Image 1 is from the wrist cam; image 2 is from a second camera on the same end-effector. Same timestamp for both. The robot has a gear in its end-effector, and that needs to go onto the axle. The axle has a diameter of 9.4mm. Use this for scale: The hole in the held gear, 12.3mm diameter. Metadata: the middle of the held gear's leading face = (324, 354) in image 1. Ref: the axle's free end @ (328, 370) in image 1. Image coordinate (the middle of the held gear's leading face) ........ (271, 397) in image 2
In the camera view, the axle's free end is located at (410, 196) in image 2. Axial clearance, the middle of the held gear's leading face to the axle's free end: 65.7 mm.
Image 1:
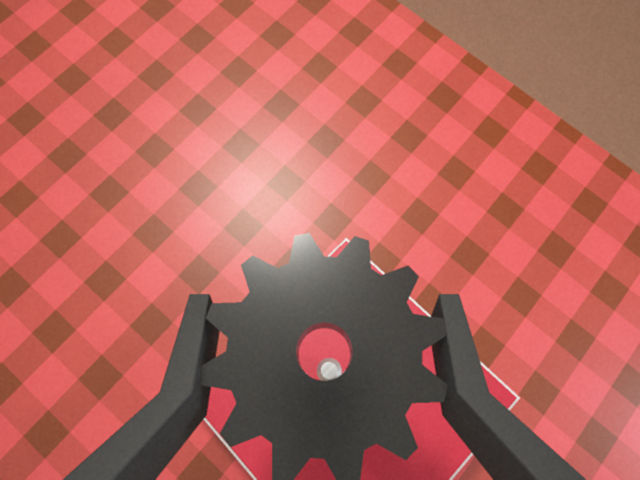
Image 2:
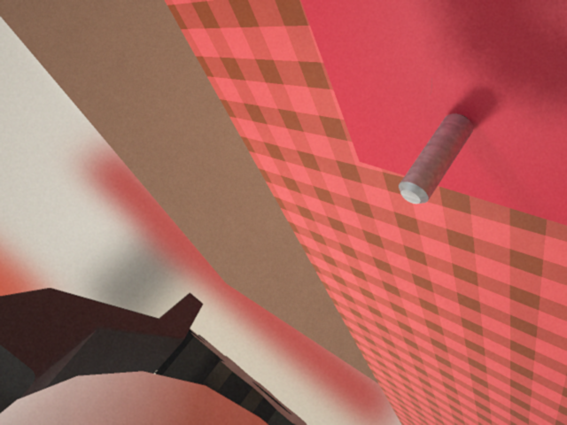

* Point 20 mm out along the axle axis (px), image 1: (327, 366)
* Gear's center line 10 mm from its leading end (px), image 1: (324, 351)
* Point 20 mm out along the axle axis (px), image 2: (374, 251)
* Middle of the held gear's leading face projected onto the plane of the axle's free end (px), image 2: (407, 194)
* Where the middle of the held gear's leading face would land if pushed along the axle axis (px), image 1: (331, 370)

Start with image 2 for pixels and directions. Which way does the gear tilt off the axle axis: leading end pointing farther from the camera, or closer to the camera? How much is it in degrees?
Farther, 2.2°

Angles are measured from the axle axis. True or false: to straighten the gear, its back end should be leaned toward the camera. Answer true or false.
false

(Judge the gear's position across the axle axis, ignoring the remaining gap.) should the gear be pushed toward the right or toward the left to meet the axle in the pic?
toward the right

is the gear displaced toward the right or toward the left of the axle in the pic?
toward the left

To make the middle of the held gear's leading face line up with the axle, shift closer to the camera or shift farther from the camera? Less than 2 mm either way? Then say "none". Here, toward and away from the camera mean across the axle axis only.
none

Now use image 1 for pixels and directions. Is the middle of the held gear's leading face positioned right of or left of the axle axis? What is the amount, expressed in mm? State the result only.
Right, 1.0 mm

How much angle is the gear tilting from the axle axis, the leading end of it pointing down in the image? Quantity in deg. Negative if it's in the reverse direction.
-1.6

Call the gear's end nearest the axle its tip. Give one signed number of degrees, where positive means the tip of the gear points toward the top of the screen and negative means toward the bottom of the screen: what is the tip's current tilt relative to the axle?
1.6
